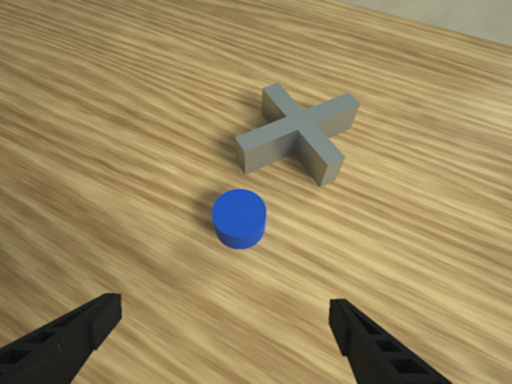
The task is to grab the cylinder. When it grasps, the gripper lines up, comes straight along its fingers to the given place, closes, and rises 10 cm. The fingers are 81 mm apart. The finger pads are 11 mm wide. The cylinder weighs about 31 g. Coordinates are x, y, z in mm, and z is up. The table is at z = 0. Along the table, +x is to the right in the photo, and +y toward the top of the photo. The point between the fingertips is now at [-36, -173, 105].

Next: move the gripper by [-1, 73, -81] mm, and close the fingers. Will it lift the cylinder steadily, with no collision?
No.

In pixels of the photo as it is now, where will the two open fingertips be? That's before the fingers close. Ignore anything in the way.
[182, 226] and [291, 229]

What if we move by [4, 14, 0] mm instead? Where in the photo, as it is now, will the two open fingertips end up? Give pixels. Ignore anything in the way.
[139, 269] and [332, 274]

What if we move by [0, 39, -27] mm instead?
[157, 240] and [308, 244]

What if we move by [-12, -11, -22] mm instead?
[105, 344] and [292, 348]

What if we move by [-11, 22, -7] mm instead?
[114, 258] and [294, 263]
